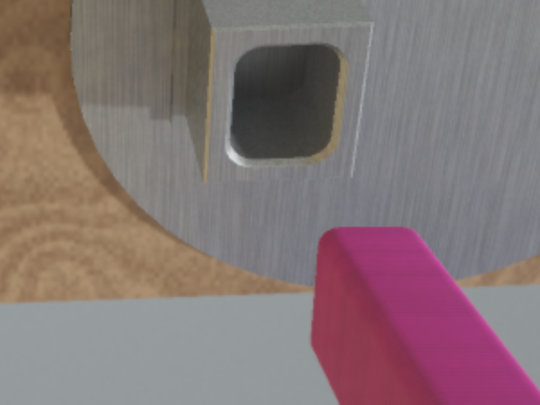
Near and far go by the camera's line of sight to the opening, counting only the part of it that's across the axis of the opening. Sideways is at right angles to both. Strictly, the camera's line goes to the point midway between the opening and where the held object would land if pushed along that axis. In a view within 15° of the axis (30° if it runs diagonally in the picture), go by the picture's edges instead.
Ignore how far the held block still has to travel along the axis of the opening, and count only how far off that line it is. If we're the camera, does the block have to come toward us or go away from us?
away from us
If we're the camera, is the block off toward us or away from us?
toward us
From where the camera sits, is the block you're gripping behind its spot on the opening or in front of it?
In front
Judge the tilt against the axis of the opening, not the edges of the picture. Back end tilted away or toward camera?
toward
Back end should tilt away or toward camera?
away
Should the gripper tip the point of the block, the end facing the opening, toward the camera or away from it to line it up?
Toward the camera
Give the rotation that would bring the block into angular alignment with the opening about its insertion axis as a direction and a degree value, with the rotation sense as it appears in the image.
anticlockwise 3 deg
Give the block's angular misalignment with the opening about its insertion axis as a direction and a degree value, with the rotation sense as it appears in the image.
clockwise 3 deg
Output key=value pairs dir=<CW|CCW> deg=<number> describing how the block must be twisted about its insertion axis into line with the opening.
dir=CCW deg=3
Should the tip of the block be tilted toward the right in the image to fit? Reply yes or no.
yes
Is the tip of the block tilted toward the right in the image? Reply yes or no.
no
